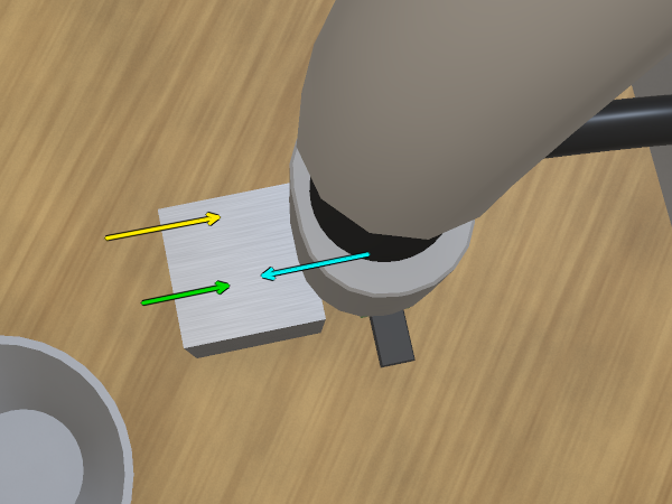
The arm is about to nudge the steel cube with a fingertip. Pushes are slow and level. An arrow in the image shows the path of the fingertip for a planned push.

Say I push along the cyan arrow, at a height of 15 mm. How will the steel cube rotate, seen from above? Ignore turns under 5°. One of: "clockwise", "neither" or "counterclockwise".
neither
